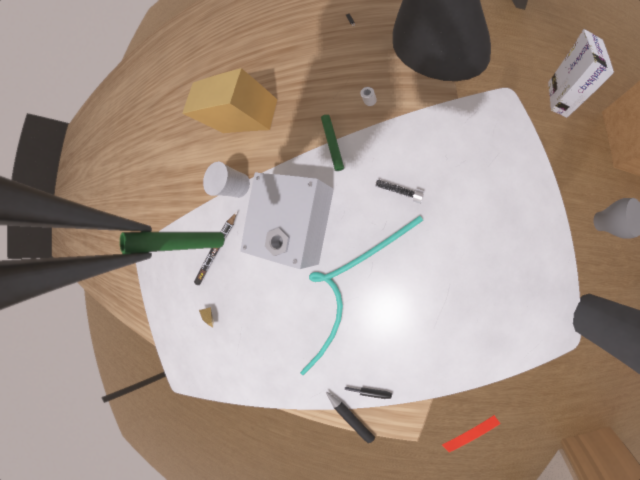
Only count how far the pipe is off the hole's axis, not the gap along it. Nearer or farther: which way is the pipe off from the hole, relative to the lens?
Nearer
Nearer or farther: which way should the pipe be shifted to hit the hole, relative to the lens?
Farther
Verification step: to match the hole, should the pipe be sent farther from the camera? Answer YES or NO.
YES
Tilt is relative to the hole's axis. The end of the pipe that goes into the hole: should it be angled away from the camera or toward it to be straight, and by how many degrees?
Away from the camera, 6°
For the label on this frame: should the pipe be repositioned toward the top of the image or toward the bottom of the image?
Bottom
